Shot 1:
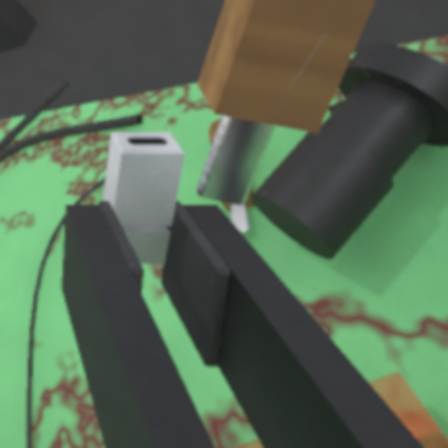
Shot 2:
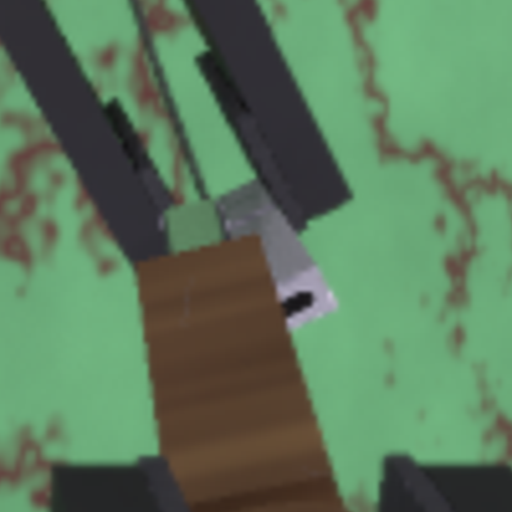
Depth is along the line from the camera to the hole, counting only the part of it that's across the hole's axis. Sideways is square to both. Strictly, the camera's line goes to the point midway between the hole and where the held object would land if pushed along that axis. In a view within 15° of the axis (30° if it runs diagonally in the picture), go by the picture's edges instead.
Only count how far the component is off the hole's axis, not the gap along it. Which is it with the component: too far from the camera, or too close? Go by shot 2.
Too close to the camera, 15.7 mm.
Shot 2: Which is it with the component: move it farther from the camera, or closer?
Move it farther from the camera, 15.7 mm.
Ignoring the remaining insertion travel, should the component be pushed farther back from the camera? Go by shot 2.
Yes.
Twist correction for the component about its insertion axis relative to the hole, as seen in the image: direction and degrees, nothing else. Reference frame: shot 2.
counterclockwise 9°
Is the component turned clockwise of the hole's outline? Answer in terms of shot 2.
Yes.
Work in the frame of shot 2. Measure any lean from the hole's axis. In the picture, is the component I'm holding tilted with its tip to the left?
No
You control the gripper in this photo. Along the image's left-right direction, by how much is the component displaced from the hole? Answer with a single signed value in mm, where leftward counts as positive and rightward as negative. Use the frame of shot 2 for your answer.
+3.4 mm
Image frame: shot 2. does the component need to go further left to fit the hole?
no
